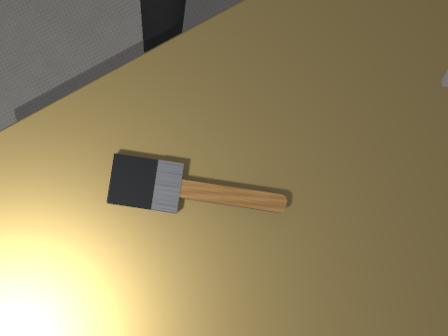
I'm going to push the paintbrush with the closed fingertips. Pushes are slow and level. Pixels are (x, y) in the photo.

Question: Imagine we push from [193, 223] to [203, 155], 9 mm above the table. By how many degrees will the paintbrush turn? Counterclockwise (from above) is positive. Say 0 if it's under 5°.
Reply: 36
